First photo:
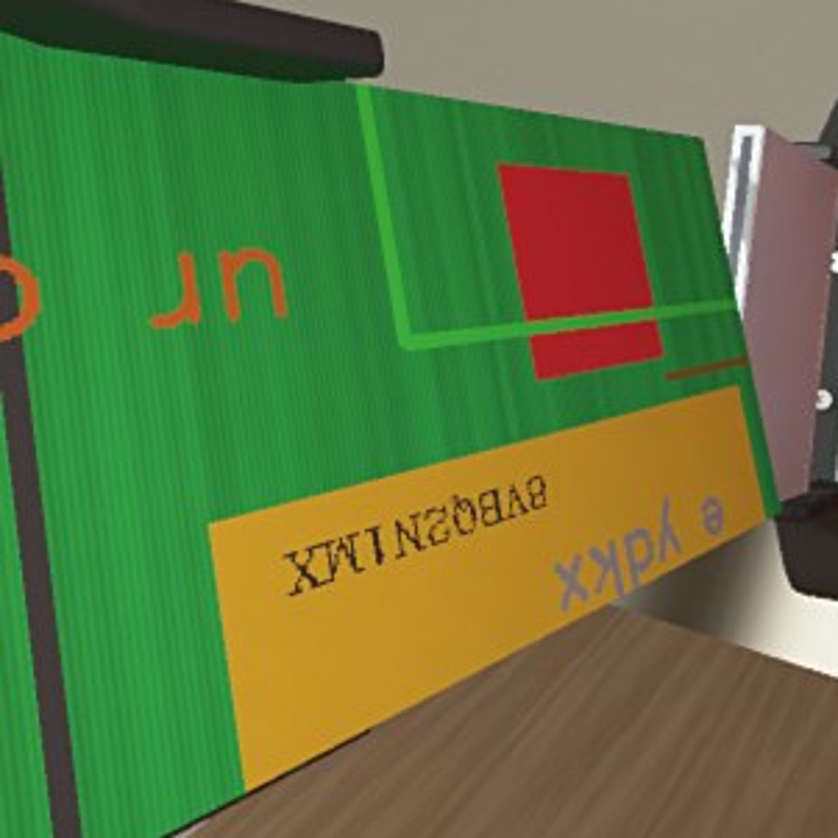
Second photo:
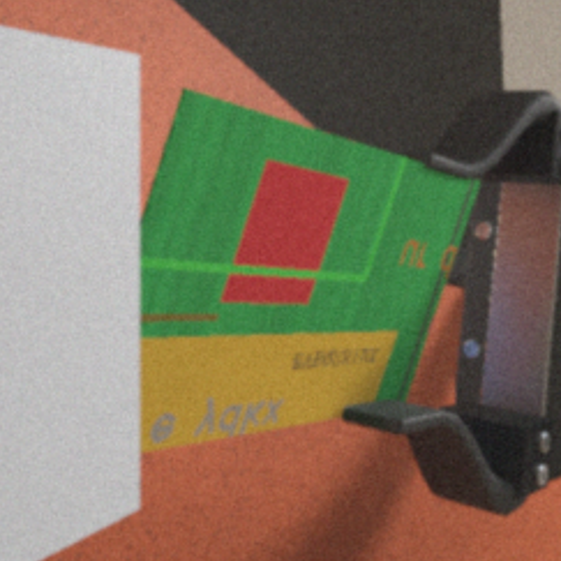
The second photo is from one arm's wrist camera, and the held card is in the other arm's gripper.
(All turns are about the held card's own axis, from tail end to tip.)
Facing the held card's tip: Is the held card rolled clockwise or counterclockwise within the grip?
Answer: Clockwise
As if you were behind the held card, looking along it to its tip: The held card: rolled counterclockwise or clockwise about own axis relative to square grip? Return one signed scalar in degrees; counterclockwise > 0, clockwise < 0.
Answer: 15
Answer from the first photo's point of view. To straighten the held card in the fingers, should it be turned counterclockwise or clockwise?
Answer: Clockwise
